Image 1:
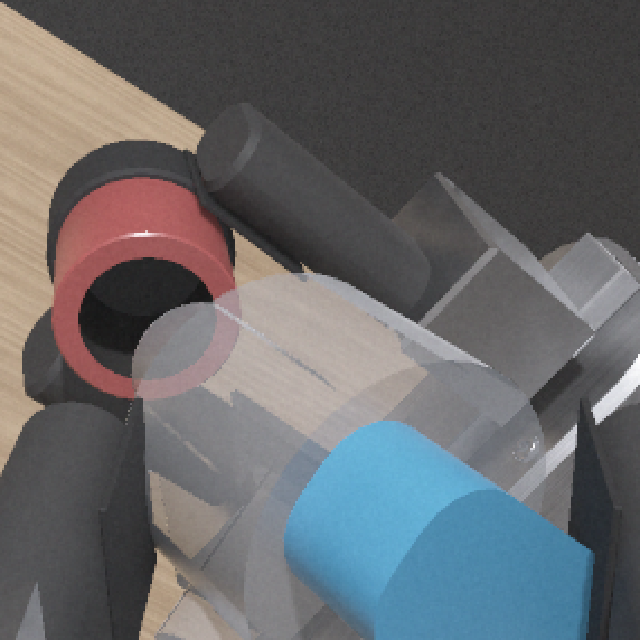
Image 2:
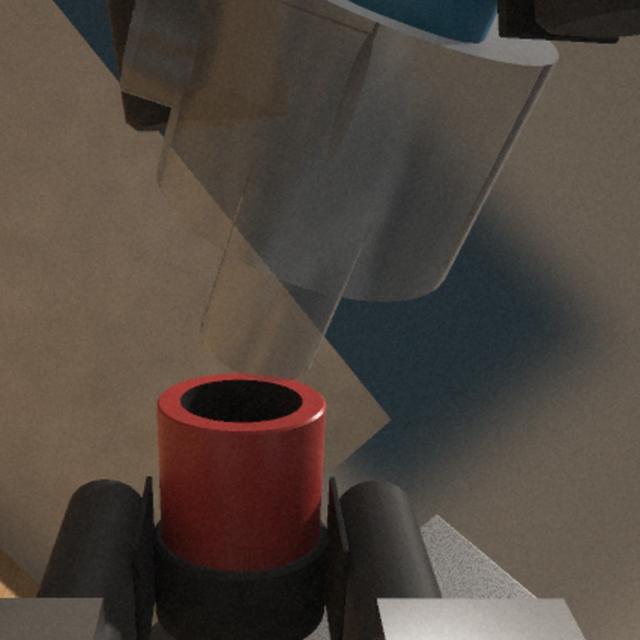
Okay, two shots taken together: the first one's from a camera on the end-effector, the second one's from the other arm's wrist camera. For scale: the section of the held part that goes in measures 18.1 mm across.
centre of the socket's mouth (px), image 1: (148,320)
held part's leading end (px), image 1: (187,360)
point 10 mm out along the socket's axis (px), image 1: (151,350)
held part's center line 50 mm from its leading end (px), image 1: (394,523)
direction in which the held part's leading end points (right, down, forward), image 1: [-0.59, -0.36, 0.72]
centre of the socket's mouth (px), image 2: (241,399)
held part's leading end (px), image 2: (255,345)
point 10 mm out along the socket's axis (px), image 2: (241,340)
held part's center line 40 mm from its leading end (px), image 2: (352,89)
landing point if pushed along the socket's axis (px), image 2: (254,410)
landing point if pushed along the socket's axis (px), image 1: (182,327)
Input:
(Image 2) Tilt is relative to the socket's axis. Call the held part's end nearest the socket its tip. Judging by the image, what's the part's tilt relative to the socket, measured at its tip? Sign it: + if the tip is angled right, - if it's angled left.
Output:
-17°
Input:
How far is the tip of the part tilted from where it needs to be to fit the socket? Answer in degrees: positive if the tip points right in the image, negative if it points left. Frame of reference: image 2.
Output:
-17°
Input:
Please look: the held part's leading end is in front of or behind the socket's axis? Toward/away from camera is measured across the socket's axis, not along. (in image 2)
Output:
in front
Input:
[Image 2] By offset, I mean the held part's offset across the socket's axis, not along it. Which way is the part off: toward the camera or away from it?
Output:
Toward the camera, 4.7 mm.
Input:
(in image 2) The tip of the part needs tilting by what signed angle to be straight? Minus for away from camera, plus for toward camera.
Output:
+17°
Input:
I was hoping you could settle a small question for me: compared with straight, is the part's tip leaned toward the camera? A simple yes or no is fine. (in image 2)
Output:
No
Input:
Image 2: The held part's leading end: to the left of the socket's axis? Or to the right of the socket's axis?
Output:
right
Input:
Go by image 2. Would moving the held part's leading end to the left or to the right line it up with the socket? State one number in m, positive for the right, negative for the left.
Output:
-0.0022
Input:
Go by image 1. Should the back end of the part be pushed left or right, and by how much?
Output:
Left, 24°
